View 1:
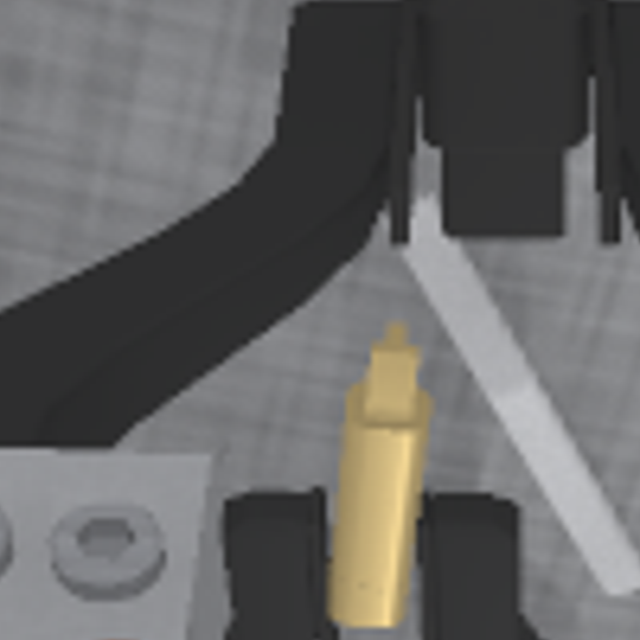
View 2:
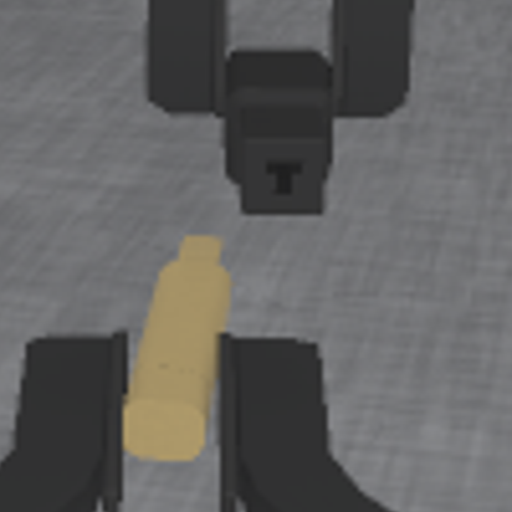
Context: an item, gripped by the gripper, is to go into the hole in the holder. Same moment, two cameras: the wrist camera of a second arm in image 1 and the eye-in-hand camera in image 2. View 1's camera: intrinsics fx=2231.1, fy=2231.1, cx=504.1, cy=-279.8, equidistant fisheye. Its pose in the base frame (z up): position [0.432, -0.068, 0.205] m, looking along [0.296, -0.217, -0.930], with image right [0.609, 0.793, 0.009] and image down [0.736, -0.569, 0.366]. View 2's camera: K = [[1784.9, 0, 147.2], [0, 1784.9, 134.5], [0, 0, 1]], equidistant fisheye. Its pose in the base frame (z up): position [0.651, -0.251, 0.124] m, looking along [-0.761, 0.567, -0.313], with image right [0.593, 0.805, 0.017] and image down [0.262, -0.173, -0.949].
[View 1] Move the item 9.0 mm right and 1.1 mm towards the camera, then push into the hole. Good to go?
No. Tilt the item's rear end 6° right, pivoting on its leading end. Then make that move, and guide it straight in.
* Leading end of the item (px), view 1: (396, 337)
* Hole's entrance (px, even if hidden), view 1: (504, 202)
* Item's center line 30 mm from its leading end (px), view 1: (370, 572)
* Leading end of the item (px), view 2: (203, 252)
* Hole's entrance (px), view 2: (283, 178)
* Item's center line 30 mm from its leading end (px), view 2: (168, 404)
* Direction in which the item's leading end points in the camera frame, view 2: [0.13, -0.39, 0.91]
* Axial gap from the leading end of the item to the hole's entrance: 15.7 mm
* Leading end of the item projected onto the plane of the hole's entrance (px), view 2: (202, 183)
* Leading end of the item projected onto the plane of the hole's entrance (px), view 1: (390, 196)
